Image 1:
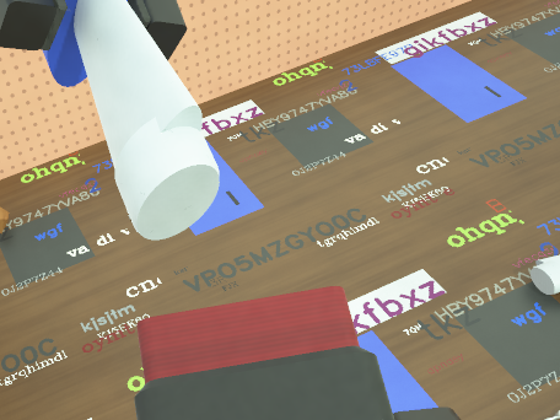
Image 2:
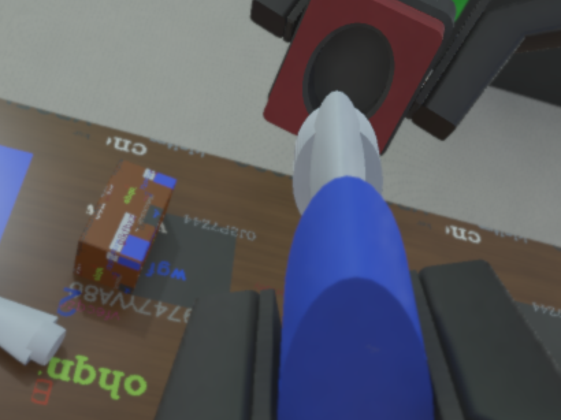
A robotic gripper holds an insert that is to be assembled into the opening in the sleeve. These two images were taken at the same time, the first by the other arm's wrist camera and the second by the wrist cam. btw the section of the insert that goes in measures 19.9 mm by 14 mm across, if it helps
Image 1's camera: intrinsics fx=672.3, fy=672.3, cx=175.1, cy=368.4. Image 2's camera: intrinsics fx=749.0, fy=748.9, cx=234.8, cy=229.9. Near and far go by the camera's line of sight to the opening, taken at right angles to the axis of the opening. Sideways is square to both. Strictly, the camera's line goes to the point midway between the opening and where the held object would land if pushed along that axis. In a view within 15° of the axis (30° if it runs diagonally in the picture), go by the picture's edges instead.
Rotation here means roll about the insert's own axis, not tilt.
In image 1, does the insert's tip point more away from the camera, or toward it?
Toward
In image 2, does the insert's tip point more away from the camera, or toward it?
Away
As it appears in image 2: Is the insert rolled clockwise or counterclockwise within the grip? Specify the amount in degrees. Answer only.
Clockwise, 7 degrees
